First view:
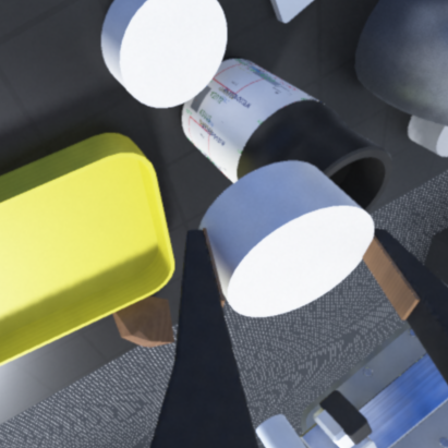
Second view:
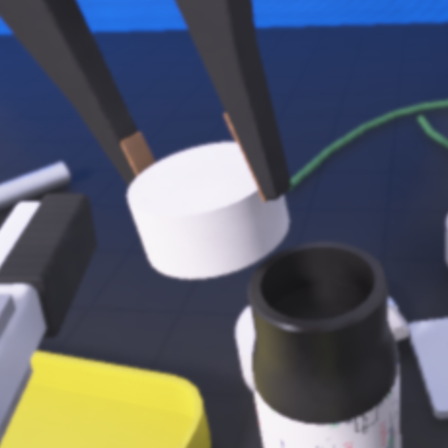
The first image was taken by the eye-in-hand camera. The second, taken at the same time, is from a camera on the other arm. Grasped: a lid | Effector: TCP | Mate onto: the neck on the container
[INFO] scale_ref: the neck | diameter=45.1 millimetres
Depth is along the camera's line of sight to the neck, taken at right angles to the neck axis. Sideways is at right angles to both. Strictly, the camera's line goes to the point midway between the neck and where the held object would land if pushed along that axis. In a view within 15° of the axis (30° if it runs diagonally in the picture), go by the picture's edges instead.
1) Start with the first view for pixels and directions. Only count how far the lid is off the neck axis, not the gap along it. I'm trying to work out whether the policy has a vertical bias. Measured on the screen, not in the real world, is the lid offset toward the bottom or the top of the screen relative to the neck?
Bottom
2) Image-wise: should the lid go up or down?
Up
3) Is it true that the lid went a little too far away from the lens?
No
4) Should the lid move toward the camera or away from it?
away
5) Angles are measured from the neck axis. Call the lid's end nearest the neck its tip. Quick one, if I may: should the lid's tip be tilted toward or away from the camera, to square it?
Toward
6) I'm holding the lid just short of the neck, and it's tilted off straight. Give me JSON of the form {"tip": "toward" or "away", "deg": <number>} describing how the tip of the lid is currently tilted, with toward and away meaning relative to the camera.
{"tip": "away", "deg": 2}
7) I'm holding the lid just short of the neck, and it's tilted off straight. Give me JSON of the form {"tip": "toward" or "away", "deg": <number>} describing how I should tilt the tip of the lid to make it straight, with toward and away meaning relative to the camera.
{"tip": "toward", "deg": 2}
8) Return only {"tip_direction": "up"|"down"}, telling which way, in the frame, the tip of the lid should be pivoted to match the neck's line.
{"tip_direction": "down"}
